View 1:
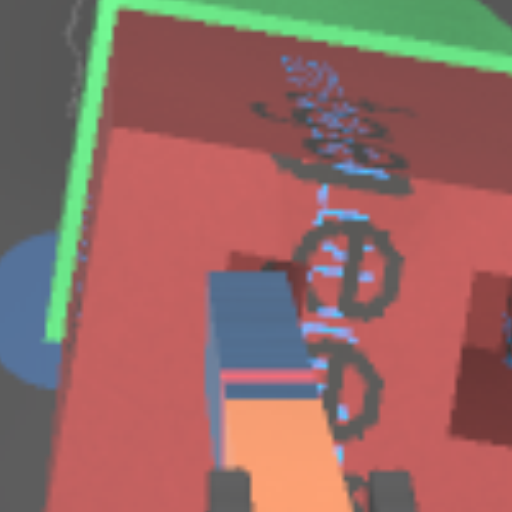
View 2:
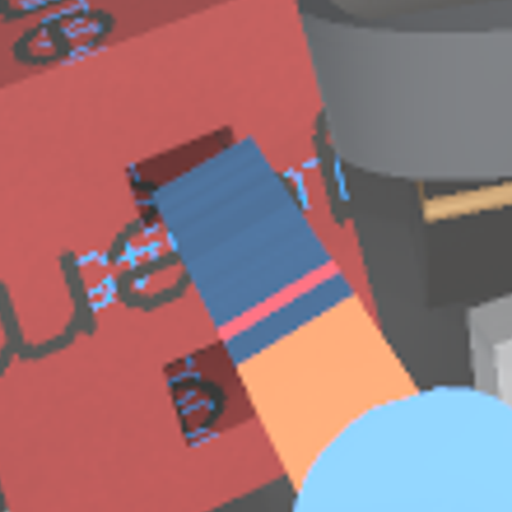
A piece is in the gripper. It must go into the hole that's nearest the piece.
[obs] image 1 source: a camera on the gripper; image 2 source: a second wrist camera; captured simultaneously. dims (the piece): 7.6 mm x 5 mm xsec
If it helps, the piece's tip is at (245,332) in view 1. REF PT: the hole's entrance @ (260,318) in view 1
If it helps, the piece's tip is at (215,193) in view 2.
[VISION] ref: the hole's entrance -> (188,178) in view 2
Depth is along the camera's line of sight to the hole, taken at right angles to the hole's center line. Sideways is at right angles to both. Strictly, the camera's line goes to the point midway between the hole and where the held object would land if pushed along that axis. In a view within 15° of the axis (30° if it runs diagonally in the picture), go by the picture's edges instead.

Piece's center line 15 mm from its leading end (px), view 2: (287,320)
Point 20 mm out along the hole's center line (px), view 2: (280,341)
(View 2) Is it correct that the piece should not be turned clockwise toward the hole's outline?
No
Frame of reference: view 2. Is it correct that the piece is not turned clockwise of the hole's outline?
Yes
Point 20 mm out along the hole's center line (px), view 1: (288,451)
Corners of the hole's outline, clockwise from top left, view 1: (231,252), (309,266), (290,385), (211,371)
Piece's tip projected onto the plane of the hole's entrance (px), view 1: (240,302)
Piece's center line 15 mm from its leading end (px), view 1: (265,437)
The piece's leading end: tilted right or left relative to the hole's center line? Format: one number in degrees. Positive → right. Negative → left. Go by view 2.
1
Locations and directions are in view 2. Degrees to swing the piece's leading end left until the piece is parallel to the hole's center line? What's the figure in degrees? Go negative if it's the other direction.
1
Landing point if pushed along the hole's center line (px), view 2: (193,156)
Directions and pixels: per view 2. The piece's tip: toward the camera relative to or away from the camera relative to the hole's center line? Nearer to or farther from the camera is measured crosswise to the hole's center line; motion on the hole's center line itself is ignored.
Toward
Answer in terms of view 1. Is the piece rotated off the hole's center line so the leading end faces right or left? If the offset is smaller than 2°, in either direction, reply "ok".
ok
